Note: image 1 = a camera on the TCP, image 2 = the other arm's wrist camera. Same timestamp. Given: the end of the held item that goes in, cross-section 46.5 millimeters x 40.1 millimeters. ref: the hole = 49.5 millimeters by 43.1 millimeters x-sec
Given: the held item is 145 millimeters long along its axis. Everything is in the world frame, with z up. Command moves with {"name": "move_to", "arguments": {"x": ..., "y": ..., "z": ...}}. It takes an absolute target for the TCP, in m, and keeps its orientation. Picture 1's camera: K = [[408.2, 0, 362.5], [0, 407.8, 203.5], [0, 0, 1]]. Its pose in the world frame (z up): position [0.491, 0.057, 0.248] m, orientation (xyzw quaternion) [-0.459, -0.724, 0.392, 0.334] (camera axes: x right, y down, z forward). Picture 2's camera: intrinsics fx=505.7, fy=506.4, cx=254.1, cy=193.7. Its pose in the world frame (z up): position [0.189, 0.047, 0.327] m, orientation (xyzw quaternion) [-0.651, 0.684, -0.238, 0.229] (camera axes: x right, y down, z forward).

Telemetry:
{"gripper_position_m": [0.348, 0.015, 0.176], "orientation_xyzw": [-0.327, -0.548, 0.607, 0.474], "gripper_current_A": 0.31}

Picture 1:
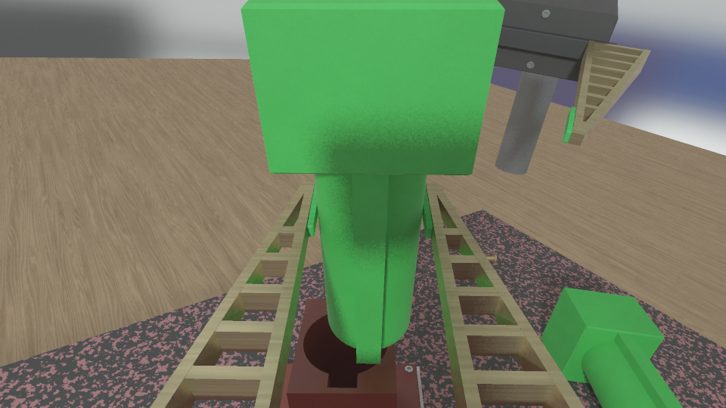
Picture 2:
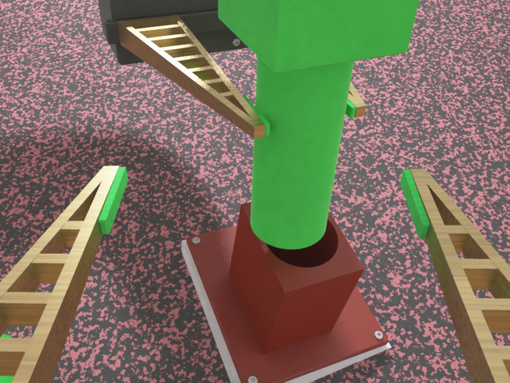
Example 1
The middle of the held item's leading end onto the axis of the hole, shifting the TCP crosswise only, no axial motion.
{"name": "move_to", "arguments": {"x": 0.353, "y": 0.004, "z": 0.174}}
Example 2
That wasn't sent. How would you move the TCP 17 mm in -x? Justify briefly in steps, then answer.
Now at [0.348, 0.015, 0.176]
Move by [-0.017, 0.000, 0.000]
x: 0.348 - 0.017 = 0.331
y: 0.015 + 0.000 = 0.015
z: 0.176 + 0.000 = 0.176
Answer: {"name": "move_to", "arguments": {"x": 0.331, "y": 0.015, "z": 0.176}}
